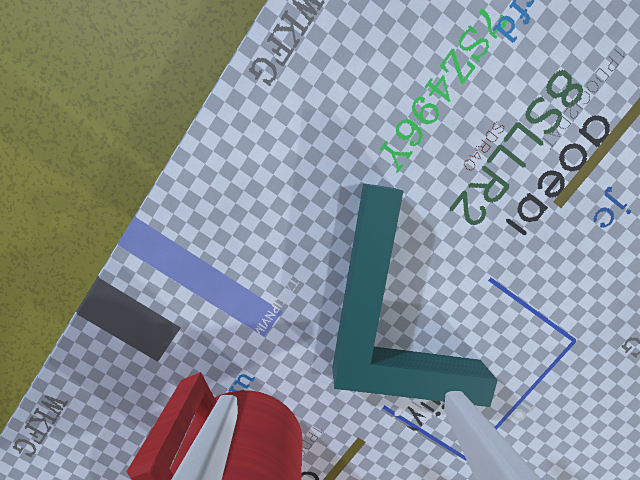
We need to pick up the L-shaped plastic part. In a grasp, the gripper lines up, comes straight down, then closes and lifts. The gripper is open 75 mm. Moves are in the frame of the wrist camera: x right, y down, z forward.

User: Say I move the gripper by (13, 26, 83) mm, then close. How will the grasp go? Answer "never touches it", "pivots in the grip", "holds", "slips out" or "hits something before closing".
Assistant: hits something before closing

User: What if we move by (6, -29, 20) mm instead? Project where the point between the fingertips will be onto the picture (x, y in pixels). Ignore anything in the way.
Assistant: (353, 311)

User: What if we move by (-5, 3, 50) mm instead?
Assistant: (326, 364)

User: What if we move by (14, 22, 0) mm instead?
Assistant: (381, 464)

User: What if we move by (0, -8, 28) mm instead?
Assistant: (337, 355)

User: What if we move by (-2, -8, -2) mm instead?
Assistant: (337, 382)

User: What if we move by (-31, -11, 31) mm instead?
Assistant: (267, 346)

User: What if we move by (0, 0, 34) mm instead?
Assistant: (337, 370)

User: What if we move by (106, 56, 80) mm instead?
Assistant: (516, 439)
